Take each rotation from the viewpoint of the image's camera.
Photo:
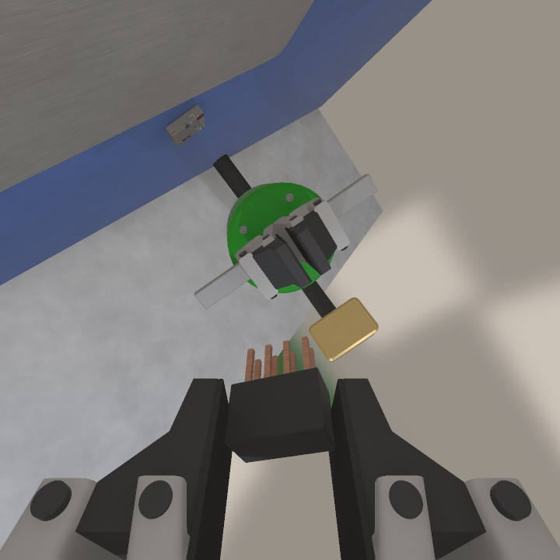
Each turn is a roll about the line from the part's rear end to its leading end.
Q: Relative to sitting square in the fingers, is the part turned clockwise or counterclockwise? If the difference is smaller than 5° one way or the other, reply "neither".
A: counterclockwise
